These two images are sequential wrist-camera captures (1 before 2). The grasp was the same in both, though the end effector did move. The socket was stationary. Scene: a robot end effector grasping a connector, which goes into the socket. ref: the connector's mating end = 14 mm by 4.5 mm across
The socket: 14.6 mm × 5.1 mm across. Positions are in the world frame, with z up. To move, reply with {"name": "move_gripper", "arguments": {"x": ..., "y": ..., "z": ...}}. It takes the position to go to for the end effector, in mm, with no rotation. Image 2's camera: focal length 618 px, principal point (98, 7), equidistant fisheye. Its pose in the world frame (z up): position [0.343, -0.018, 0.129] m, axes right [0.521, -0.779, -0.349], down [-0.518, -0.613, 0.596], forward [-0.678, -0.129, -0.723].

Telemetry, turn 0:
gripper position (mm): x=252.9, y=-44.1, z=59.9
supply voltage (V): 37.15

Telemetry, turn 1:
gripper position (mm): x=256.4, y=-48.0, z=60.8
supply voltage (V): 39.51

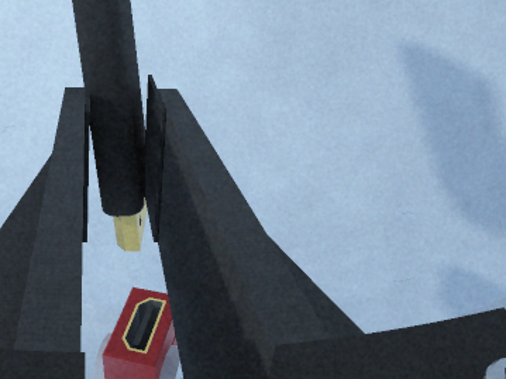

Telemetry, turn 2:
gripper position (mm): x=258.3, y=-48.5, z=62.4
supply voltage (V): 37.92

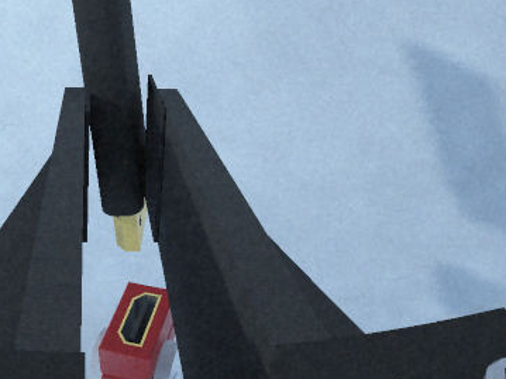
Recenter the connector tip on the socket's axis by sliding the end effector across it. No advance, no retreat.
{"name": "move_gripper", "arguments": {"x": 257.8, "y": -48.8, "z": 60.4}}
